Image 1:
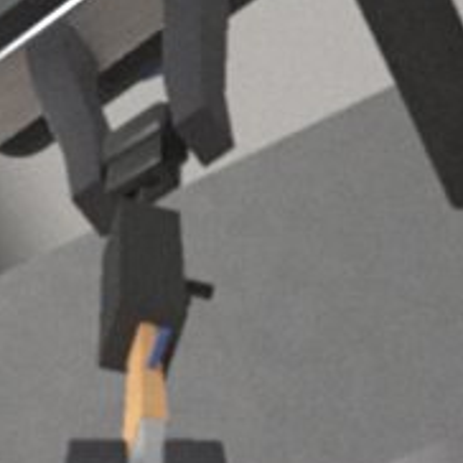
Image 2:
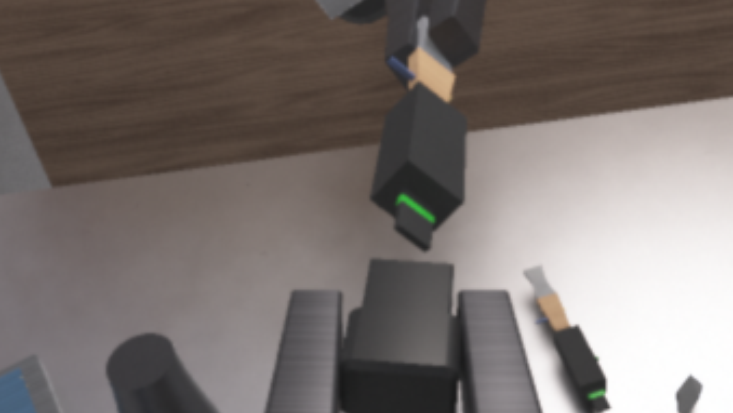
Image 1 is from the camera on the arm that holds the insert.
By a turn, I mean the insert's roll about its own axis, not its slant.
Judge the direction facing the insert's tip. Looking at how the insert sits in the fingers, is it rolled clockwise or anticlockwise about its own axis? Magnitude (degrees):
Anticlockwise, 14.4 degrees
